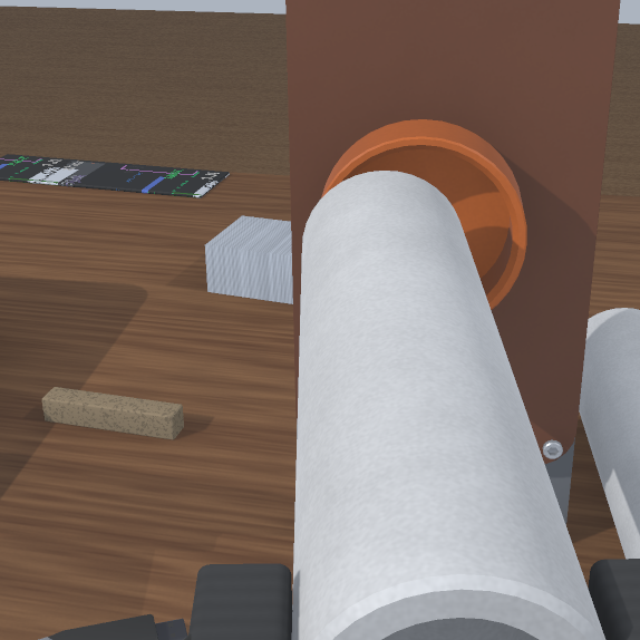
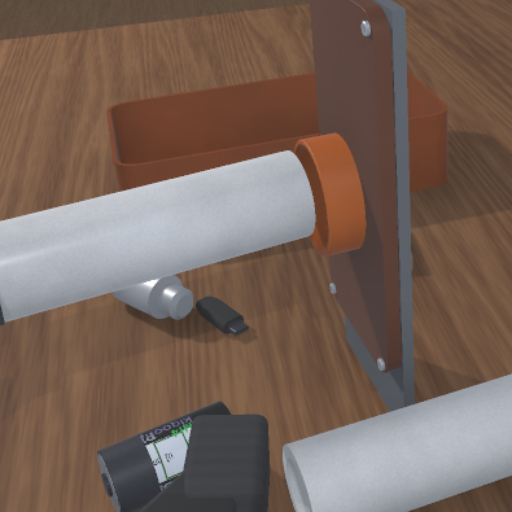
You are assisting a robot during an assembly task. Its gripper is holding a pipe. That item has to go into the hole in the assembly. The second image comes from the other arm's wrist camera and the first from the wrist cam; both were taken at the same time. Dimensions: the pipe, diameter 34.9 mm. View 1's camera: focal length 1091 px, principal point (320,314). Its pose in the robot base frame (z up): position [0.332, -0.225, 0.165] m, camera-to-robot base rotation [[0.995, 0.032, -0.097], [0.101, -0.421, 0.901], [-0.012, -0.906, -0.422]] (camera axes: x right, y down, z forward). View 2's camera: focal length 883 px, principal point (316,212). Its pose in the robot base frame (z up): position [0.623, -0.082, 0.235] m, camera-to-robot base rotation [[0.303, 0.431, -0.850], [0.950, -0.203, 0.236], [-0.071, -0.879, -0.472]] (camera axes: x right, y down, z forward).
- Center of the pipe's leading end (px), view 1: (382,248)
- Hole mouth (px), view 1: (419,240)
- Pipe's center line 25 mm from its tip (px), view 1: (390,295)
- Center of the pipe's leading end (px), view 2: (297,193)
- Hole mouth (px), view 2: (310,198)
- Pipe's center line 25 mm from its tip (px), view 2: (237,209)
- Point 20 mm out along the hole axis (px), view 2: (260,208)
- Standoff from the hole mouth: 0.30 cm
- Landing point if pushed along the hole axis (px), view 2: (304,191)
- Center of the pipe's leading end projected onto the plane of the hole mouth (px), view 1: (383,242)
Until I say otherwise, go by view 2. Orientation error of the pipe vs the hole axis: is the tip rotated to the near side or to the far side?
Far side
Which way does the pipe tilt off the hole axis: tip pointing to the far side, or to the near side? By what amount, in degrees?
5° to the far side
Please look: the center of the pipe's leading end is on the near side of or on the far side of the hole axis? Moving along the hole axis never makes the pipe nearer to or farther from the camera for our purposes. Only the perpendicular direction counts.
Far side
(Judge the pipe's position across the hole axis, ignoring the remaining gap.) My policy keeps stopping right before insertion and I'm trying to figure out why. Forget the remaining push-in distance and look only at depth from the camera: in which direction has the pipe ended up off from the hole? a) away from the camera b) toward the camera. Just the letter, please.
a
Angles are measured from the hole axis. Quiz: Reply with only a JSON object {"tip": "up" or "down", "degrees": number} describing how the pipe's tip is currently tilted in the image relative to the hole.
{"tip": "up", "degrees": 3}
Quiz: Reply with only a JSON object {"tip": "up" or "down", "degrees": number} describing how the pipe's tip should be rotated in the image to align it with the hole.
{"tip": "down", "degrees": 3}
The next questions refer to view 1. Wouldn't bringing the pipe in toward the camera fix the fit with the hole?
Yes
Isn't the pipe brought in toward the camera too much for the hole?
No
